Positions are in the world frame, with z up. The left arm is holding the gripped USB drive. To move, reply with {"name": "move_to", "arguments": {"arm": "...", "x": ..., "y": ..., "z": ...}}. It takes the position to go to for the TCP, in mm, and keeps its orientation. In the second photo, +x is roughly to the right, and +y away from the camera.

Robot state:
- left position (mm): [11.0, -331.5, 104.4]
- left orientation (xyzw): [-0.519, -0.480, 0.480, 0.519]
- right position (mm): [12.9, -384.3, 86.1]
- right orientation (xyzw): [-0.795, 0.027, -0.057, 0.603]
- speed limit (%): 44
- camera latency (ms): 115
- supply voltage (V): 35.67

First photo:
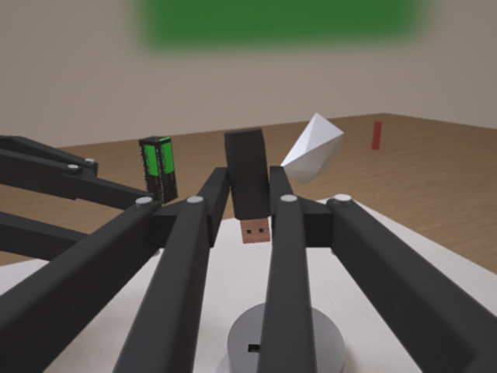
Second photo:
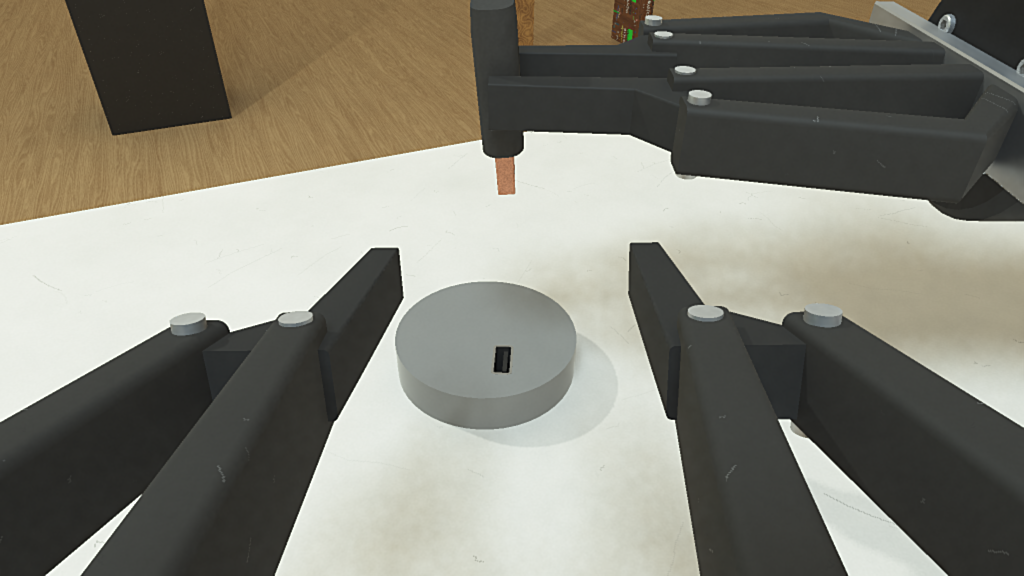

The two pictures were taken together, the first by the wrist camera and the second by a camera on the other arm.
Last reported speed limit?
44%

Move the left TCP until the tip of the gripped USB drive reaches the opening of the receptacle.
{"name": "move_to", "arguments": {"arm": "left", "x": 10.0, "y": -331.3, "z": 41.1}}

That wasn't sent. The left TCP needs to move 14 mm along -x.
{"name": "move_to", "arguments": {"arm": "left", "x": -3.0, "y": -331.5, "z": 104.4}}
